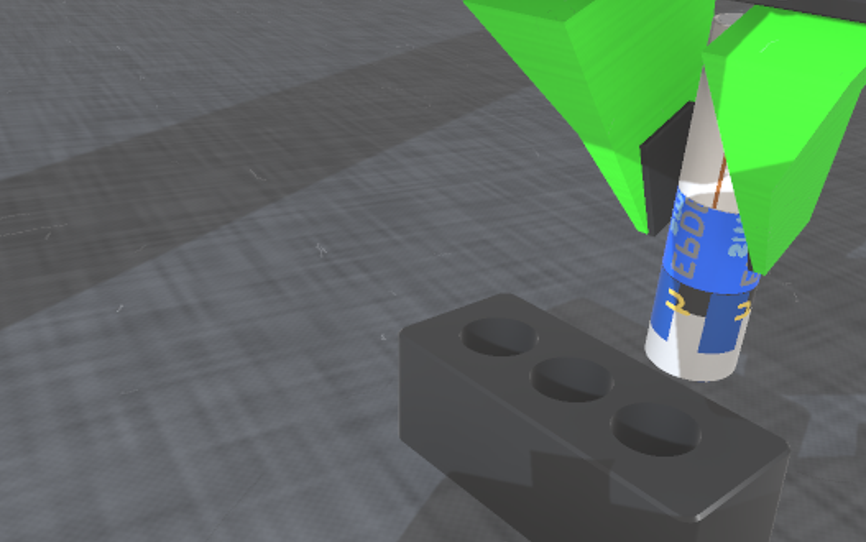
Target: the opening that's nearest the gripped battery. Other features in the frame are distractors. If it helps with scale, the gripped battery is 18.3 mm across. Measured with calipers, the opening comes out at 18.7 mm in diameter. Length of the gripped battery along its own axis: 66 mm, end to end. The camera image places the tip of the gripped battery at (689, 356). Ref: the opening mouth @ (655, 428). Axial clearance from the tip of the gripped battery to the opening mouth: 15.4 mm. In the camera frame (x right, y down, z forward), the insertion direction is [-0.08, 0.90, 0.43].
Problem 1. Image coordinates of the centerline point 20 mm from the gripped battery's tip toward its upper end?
(710, 267)

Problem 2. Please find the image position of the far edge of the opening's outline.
(660, 403)

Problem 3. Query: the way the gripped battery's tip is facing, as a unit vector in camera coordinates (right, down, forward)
[-0.13, 0.87, 0.47]

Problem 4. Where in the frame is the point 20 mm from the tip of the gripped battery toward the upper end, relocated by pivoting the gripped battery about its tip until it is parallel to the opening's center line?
(704, 264)

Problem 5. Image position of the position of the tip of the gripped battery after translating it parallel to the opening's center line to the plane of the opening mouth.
(679, 420)

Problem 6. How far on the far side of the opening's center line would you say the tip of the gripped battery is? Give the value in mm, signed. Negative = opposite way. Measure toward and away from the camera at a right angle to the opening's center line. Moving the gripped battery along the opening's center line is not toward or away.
+4.3

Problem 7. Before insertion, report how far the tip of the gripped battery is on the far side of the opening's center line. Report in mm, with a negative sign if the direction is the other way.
+4.3

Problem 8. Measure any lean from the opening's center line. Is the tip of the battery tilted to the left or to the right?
The tip is tilted to the left.

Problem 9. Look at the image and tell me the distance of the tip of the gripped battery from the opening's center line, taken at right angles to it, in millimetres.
6.3
